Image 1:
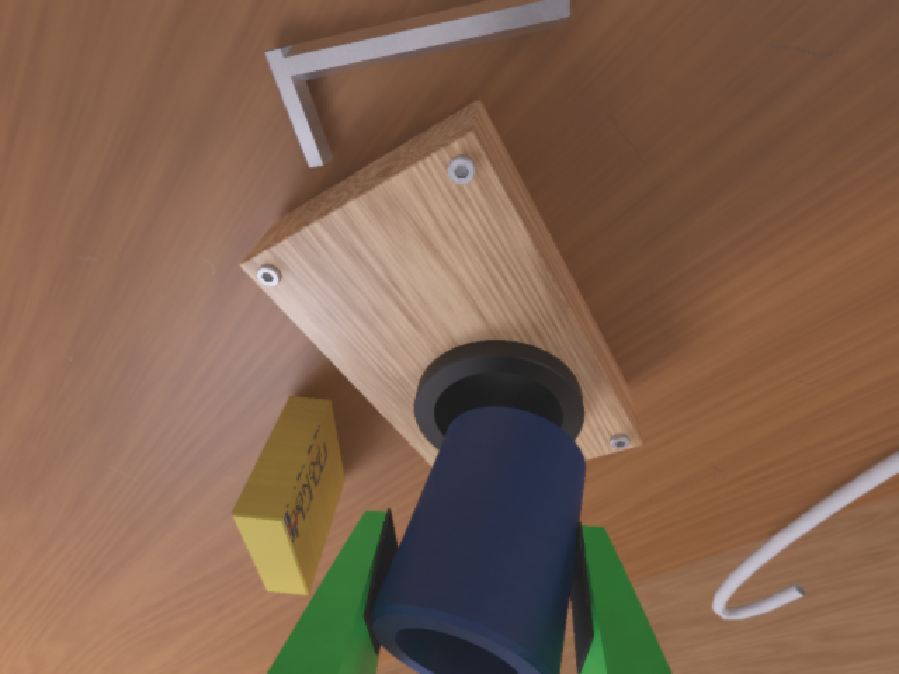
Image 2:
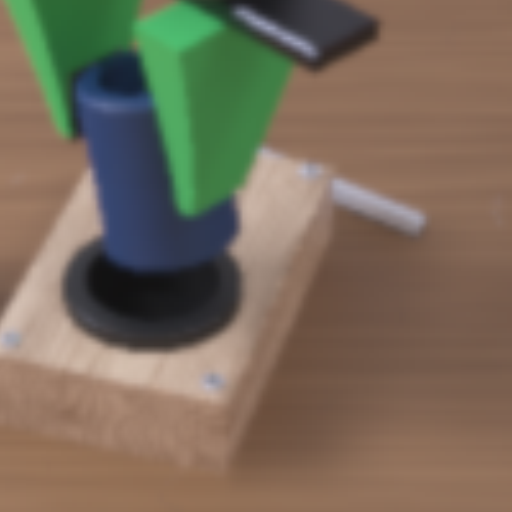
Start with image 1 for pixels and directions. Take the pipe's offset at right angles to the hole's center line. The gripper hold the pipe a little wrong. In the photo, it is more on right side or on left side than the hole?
Right side
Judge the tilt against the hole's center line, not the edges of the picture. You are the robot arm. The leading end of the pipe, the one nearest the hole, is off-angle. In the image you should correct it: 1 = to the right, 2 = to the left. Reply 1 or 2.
2
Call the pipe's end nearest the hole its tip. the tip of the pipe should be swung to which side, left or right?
left
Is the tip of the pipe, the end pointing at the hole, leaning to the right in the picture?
Yes
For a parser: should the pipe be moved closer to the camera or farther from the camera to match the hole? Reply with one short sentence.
It should be moved farther from the camera.
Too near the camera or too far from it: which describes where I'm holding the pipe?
Too near the camera.
